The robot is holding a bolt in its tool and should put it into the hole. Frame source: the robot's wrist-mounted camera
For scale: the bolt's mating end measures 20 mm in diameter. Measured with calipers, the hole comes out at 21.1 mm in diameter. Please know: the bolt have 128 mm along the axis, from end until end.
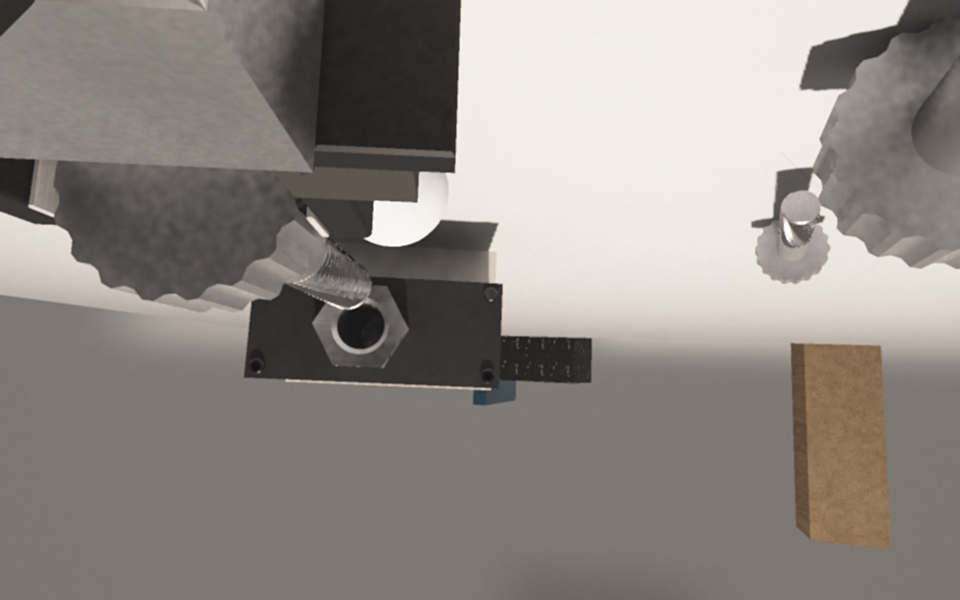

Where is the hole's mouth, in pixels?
(360, 325)
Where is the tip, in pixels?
(348, 285)
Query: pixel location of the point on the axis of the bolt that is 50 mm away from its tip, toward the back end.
(309, 260)
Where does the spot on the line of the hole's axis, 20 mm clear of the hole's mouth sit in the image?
(352, 321)
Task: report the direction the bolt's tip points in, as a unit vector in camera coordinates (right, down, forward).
[0.02, 0.14, 0.99]
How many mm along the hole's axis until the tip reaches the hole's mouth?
Can't tell exactly when looking along the axis: probably 8 to 35 mm. A look from the side would help.
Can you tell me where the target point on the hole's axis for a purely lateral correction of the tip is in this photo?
(353, 321)
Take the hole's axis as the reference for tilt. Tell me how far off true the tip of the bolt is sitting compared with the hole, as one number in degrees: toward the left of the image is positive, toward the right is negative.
-5°
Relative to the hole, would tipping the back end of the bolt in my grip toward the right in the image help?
Yes
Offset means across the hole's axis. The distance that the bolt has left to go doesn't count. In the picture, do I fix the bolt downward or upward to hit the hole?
Fix it downward in the picture.
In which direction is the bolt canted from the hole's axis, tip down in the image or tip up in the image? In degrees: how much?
Down, 1°
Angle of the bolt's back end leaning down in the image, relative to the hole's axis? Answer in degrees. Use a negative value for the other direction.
-1
